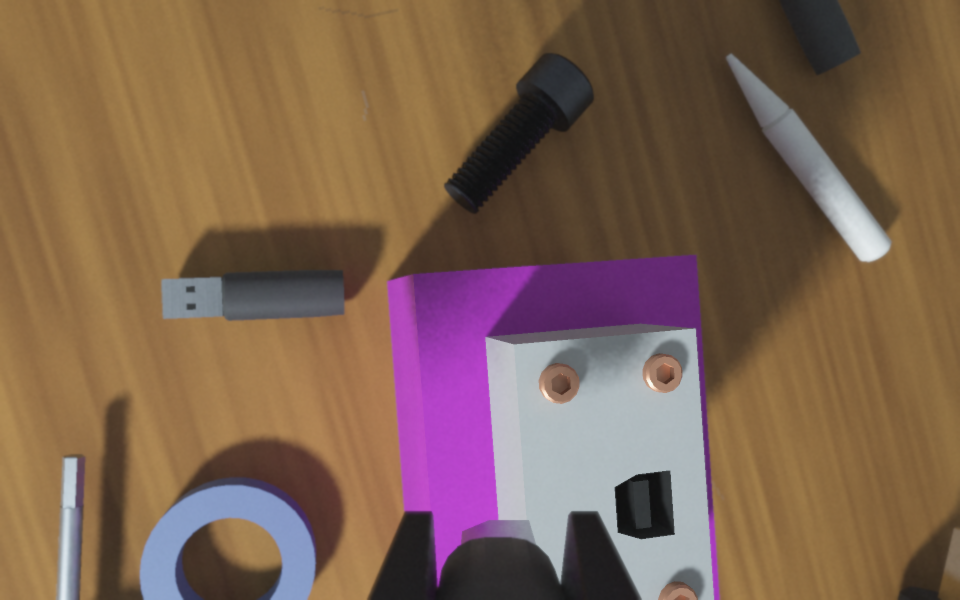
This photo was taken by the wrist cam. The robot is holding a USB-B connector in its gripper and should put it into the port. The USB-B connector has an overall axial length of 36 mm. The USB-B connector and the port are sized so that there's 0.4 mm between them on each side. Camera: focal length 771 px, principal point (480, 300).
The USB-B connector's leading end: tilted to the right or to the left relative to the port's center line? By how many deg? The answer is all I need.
right, 11°

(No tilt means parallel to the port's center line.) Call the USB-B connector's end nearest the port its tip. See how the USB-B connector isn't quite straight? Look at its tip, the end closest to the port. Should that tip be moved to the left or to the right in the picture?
Left

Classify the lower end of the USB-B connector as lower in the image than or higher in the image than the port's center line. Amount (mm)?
lower, 0.3 mm

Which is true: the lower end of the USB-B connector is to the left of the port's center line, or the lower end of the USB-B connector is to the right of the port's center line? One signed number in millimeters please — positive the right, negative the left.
-23.6

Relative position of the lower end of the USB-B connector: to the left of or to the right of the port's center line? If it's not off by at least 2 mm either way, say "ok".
left

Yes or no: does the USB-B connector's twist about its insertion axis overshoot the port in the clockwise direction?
Yes

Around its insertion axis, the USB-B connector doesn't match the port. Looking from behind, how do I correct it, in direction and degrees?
Counter-clockwise by 5°

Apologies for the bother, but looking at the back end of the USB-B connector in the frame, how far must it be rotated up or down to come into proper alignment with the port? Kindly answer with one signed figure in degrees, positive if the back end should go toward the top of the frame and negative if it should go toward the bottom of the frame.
-4°

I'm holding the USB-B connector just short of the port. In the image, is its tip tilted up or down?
Down
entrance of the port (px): (644, 506)
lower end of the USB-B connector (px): (495, 556)
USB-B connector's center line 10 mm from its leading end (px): (497, 584)
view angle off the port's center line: 27°
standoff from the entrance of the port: 15.1 mm
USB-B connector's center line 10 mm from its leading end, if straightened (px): (516, 591)
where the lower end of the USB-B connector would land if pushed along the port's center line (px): (471, 517)
